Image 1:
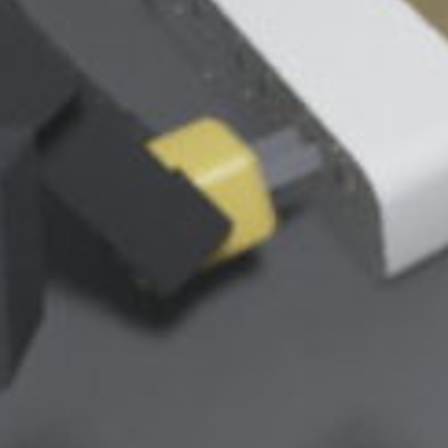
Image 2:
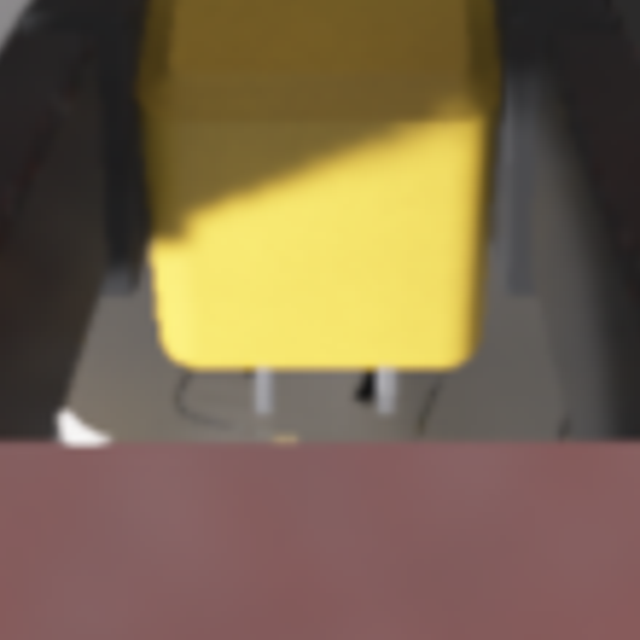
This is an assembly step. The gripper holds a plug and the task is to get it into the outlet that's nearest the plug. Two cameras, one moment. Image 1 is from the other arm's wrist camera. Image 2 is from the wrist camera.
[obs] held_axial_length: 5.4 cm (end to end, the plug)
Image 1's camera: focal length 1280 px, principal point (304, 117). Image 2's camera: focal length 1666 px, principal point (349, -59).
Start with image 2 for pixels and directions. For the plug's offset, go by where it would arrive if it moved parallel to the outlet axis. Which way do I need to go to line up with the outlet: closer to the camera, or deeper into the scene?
Deeper into the scene.
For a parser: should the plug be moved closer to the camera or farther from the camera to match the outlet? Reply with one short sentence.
It should be moved farther from the camera.
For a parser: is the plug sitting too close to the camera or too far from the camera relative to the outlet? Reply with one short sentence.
It is too close to the camera.
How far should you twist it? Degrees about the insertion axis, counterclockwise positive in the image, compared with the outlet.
-19
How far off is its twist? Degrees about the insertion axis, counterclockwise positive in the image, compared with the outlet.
+19
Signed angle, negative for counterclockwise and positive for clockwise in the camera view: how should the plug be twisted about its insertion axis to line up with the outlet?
19°
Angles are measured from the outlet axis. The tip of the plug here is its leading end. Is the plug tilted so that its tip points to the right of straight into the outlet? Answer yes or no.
no
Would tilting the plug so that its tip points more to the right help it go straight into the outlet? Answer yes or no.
yes
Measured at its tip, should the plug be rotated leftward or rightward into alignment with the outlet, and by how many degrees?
Rightward, 3°
